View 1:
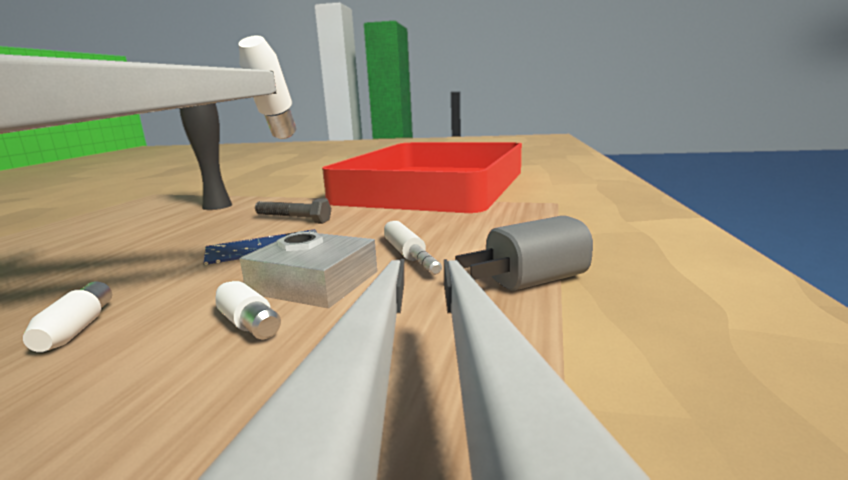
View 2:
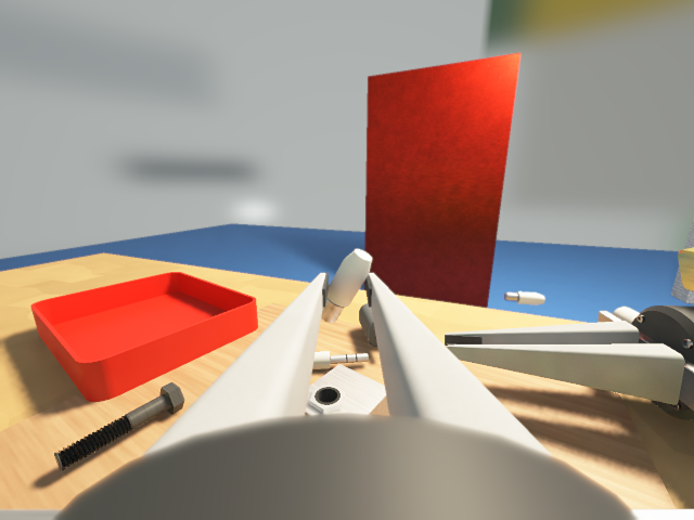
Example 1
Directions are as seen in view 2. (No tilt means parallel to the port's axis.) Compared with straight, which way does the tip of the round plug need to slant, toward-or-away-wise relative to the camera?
Toward the camera
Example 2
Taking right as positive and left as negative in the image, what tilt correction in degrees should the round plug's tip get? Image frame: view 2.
26.4°
